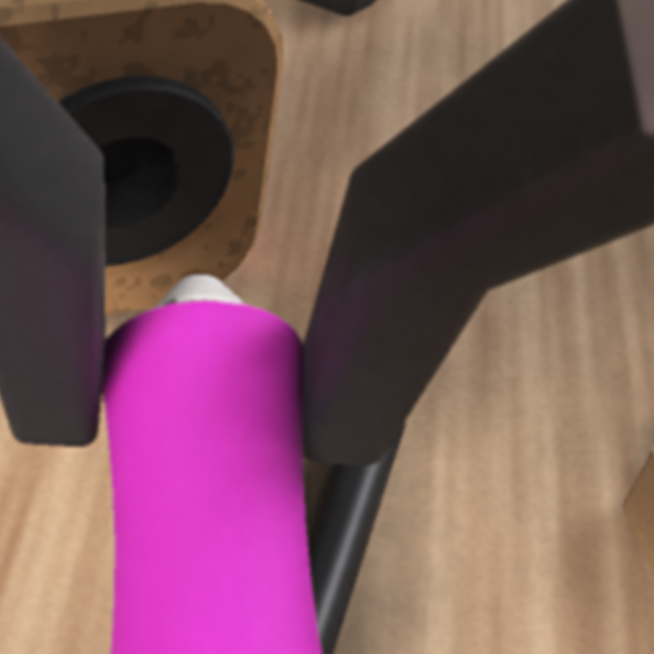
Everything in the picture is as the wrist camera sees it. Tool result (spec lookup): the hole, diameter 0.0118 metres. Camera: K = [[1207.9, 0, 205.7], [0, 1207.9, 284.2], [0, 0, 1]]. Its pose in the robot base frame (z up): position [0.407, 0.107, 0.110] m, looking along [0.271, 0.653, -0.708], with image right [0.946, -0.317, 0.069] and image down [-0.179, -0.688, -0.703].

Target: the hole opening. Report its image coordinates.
(125, 183)
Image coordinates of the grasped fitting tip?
(198, 289)
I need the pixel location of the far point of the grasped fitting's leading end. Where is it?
(204, 303)
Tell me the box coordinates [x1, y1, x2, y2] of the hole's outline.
[68, 137, 180, 227]
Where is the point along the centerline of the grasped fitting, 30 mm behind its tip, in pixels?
(214, 628)
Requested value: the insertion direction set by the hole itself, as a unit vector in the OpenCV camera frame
[-0.32, -0.69, 0.65]
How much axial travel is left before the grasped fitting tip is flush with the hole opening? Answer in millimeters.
21.5 mm
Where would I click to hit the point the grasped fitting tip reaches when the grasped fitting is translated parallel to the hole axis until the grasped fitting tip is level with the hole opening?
(129, 138)
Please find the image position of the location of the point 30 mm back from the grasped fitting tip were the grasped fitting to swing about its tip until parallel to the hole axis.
(332, 585)
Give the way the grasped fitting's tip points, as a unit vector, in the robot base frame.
[0.26, 0.95, 0.15]
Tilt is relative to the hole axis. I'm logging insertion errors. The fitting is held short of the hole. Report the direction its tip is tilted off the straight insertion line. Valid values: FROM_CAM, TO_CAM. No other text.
TO_CAM
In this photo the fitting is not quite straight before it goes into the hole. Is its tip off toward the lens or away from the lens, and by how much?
Toward the lens, 3°
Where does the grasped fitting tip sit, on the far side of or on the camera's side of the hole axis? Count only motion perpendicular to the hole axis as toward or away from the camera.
camera's side
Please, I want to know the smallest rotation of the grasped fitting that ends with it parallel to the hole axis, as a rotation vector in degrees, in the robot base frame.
[-9, 0, 15]
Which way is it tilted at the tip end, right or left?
right
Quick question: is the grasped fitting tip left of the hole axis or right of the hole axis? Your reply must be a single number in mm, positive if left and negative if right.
-2.2
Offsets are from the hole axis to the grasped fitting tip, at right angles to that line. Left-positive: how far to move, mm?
2.2 mm
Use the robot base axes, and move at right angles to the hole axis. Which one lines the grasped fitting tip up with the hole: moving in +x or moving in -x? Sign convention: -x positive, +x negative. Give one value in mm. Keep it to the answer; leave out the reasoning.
0.3
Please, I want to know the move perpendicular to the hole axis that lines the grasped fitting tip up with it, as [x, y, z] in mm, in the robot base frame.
[-0.3, 0.0, -5.8]
